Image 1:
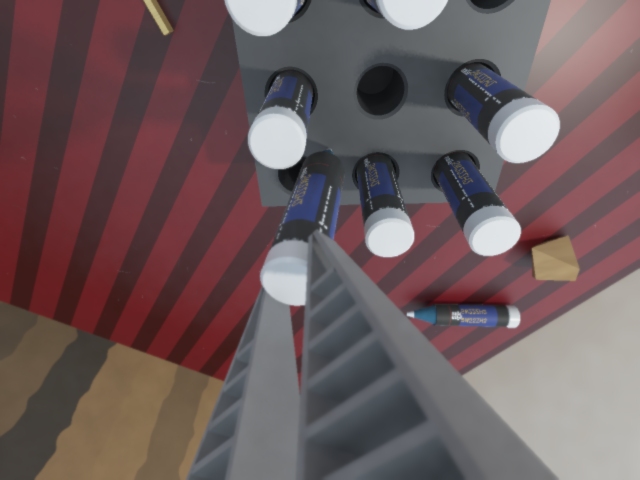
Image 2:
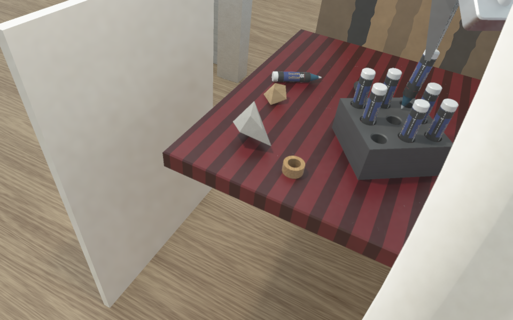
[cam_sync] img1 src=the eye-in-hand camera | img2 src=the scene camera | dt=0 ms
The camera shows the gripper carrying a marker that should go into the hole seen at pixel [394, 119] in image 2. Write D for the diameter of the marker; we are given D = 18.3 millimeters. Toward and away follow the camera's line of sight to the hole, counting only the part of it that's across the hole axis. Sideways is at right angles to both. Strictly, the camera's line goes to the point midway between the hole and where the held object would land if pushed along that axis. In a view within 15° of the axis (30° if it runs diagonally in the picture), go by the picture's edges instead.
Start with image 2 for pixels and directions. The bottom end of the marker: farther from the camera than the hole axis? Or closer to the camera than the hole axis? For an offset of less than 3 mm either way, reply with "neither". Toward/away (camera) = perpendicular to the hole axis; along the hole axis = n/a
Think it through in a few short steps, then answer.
Image 2: leading end at (401, 108), hole at (394, 119)
Image 1: leading end at (329, 149), hole at (380, 92)
Let g be the gap along the axis, d the offset away from image 2's camera, and s the offset to the right in image 2
s ≈ 3.5 mm
In image 2 it looks 18.7 mm out along the axis: 0.85 g + 0.52 d = 18.7
In image 1 it looks -31.1 mm across the axis (right is positive): -0.89 d - 0.46 s = -31.1
Solving: g = 1.7 mm, d = 33.1 mm
Answer: Farther

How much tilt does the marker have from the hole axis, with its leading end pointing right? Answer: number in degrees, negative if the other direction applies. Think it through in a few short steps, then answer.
Leading end at (401, 108)
50 mm back along its center line: (418, 78)
If it were straight, that would be at (414, 78)
The difference has a component of 3.3 px right
At about 0.77 px/mm, that's 3.3 / 0.77 = 4.3 mm
Its tail end leans asin(4.3 / 50) = 5° that way, so its leading end points left
Answer: -5

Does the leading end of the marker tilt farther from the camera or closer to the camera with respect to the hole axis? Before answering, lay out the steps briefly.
If it were straight, the marker would be seen about 61° from end-on
It's seen about 65° from end-on
Its tail end leans 65 - 61 = 4° farther from the camera, so its leading end points closer to the camera
Answer: Closer

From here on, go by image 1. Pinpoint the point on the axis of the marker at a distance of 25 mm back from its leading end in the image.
(322, 174)

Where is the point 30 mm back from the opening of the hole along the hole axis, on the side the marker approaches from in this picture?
(389, 114)

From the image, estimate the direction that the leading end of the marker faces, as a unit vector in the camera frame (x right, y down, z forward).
[0.14, -0.61, 0.78]

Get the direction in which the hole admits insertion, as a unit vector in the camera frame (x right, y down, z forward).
[0.03, -0.61, 0.79]

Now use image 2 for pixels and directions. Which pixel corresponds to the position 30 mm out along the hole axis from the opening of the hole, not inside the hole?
(401, 101)

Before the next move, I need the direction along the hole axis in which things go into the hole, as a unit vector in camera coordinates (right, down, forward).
[-0.09, 0.74, 0.67]

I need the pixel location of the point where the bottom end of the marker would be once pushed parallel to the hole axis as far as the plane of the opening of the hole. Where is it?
(401, 109)

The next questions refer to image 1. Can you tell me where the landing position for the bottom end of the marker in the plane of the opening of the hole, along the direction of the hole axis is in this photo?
(329, 148)

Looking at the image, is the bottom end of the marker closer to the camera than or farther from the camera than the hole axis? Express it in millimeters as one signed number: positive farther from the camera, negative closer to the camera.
20.5

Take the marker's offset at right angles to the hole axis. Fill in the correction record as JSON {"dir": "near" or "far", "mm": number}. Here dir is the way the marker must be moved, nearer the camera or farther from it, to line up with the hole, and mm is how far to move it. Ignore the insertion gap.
{"dir": "near", "mm": 20.5}
